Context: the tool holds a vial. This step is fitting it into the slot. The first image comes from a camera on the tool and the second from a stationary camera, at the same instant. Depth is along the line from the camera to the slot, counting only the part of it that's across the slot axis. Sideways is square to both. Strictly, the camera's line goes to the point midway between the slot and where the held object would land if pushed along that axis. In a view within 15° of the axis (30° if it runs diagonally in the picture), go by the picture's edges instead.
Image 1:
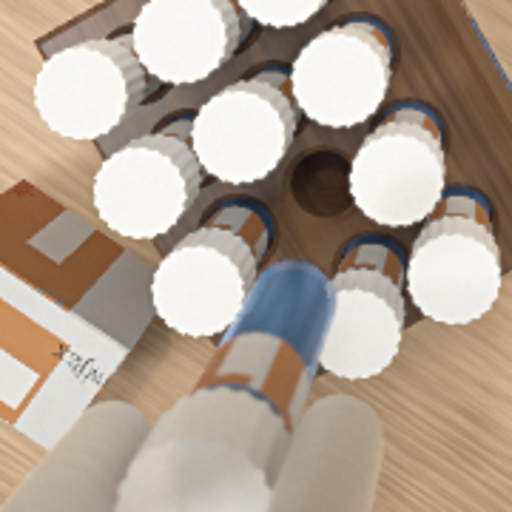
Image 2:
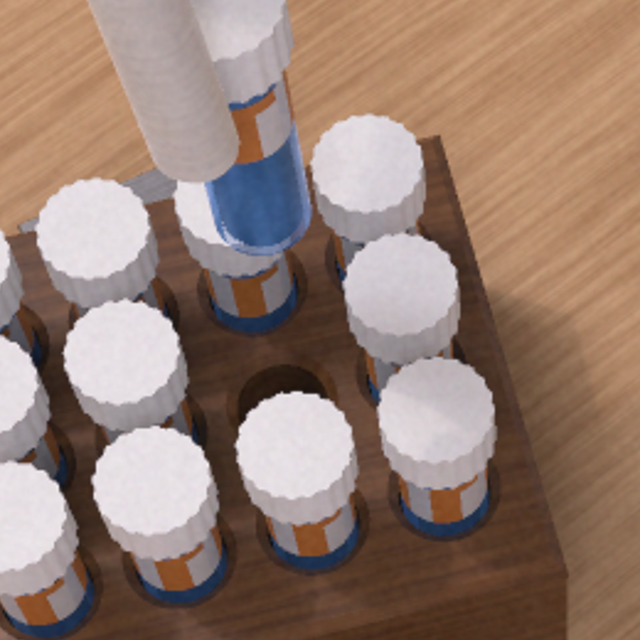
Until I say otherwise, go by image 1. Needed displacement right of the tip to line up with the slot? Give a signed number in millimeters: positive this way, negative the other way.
-5
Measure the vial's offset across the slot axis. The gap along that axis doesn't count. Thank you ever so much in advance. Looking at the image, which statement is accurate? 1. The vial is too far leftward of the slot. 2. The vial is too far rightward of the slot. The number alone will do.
2
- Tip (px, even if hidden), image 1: (295, 300)
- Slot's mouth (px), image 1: (323, 186)
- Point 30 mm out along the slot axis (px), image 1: (299, 231)
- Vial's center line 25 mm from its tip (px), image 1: (262, 371)
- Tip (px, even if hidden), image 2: (263, 215)
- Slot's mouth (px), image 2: (282, 402)
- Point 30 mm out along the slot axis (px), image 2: (263, 324)
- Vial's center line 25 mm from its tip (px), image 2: (244, 130)
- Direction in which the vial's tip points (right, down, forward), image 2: [-0.01, 0.37, 0.93]
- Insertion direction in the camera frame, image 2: [-0.01, 0.37, 0.93]
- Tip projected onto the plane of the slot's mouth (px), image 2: (299, 380)
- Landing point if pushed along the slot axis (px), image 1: (343, 193)
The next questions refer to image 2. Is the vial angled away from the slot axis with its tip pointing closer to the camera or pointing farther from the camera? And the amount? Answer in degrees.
0 degrees
